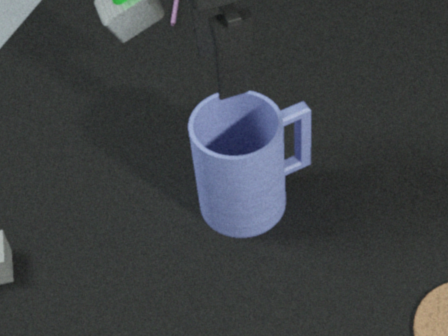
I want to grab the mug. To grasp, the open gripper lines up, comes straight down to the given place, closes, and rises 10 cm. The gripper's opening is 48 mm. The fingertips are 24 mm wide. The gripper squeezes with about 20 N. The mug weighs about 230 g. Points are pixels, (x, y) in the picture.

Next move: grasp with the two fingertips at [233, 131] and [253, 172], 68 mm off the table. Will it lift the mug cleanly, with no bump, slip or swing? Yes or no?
No
